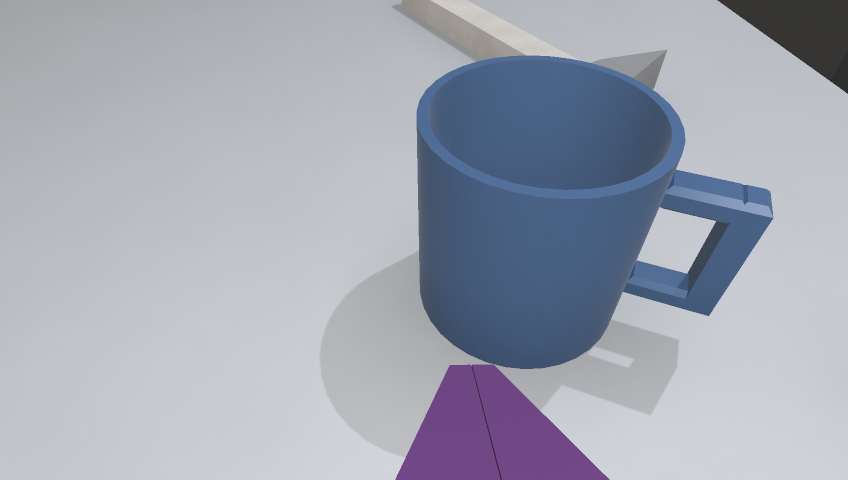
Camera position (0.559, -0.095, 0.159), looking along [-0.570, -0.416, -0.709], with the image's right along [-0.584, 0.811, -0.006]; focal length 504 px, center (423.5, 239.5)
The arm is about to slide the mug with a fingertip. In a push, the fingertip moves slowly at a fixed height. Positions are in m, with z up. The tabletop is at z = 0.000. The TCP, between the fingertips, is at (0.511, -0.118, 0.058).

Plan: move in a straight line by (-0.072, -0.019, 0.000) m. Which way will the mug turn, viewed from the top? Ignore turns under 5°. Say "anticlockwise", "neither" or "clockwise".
neither

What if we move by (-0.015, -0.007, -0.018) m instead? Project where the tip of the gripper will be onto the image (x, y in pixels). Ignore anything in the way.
(475, 372)

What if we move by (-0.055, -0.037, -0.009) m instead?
(462, 219)
